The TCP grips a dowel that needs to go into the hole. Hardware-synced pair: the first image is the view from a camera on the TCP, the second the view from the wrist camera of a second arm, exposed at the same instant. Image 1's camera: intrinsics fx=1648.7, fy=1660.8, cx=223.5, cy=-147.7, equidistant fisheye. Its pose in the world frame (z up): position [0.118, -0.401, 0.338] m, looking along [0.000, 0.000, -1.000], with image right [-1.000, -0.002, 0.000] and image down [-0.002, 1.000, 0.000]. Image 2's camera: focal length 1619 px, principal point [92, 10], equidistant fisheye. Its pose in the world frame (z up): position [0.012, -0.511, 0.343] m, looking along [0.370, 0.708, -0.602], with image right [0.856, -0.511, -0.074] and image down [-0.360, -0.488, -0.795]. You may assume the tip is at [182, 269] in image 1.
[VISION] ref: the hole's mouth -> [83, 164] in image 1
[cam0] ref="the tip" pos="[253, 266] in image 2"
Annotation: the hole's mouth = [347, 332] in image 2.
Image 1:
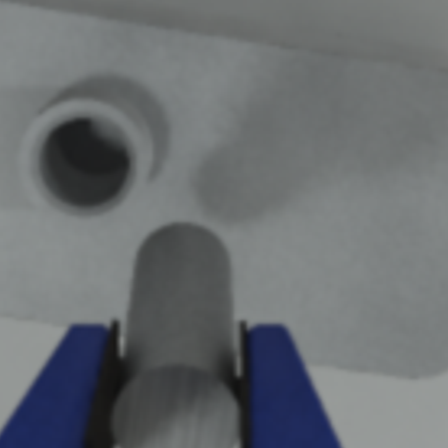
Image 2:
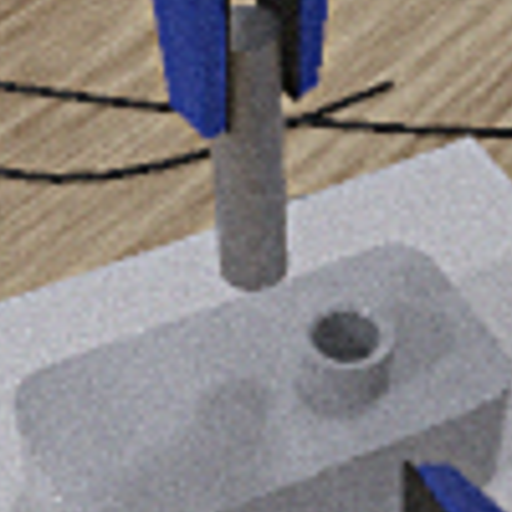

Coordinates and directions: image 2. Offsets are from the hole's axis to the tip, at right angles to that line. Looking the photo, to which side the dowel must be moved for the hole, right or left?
Right
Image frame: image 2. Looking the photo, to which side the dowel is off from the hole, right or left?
Left
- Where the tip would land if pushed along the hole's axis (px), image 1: [186, 236]
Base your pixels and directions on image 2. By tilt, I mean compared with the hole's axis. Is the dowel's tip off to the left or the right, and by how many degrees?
The right, 2°
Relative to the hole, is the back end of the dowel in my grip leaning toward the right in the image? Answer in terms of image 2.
No
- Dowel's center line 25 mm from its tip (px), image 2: [247, 158]
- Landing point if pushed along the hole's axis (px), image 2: [254, 333]
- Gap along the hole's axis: 0.0177 m
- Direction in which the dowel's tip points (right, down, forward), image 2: [0.10, 0.81, 0.58]
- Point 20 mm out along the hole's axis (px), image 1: [69, 195]
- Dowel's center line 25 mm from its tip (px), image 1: [180, 333]
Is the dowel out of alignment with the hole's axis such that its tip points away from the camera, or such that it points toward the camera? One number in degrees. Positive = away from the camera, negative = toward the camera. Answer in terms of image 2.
-1
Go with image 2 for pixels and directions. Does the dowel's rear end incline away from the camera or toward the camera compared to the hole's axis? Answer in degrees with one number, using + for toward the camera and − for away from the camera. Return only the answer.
-1
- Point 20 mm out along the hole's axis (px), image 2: [351, 256]
